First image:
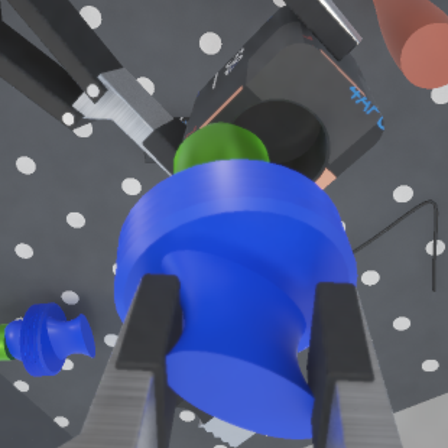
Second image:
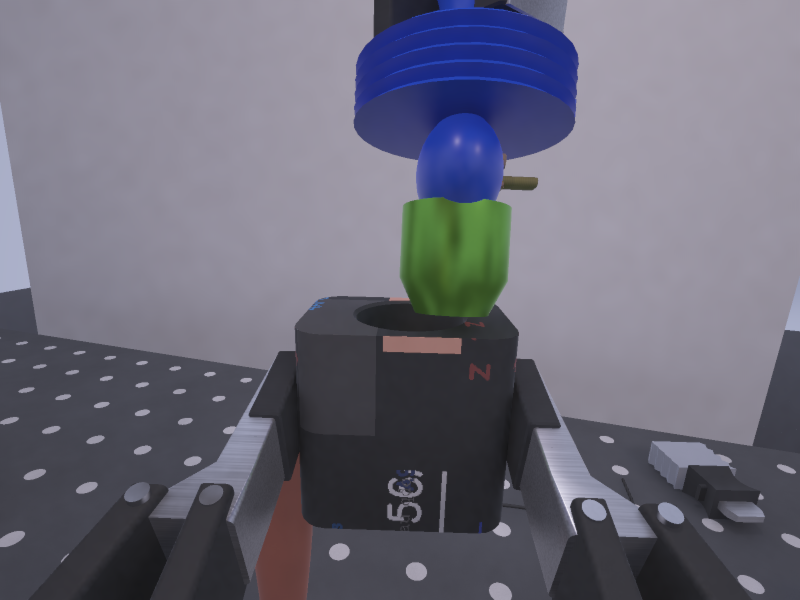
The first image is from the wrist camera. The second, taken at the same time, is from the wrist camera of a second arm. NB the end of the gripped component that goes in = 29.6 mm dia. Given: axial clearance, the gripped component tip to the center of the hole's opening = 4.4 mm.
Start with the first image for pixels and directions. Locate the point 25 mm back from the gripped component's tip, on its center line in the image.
(225, 196)

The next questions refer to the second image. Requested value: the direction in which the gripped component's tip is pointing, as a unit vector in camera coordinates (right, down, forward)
[-0.05, 1.00, 0.04]

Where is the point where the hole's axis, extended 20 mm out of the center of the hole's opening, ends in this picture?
(412, 250)

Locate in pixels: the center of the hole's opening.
(410, 313)

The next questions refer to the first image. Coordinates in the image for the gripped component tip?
(219, 149)

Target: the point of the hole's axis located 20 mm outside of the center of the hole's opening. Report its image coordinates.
(276, 177)

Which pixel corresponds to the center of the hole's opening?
(276, 150)

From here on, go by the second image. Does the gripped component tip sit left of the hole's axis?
no

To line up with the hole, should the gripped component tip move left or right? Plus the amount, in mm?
12.0 mm left

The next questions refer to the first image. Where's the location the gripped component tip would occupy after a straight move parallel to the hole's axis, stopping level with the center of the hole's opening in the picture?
(220, 143)

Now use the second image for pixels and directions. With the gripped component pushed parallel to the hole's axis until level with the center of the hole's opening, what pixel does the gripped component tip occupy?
(450, 329)

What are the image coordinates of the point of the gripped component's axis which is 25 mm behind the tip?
(455, 223)

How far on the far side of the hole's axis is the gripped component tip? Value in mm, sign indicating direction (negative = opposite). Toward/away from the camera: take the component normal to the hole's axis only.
-14.0

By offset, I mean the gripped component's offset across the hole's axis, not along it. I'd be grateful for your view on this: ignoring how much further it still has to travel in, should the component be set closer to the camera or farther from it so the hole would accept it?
farther

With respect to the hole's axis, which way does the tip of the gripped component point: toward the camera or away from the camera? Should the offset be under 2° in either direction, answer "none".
toward

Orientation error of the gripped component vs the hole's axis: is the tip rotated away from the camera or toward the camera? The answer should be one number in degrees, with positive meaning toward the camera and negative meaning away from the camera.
11.7

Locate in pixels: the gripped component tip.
(451, 313)

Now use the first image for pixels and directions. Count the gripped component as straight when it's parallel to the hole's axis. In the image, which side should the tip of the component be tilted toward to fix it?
Right

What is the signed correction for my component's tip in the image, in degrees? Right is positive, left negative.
8.2°
